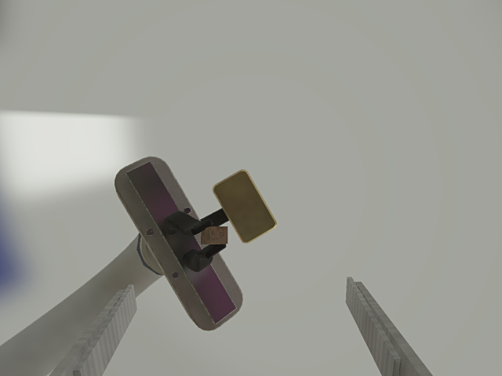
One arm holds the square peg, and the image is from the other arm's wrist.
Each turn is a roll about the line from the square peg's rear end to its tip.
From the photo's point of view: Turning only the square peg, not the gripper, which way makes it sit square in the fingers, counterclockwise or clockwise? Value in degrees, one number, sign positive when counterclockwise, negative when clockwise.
32

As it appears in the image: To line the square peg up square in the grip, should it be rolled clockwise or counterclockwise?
Counterclockwise

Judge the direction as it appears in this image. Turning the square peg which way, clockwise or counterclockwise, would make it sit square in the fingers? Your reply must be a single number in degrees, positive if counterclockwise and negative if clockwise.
32
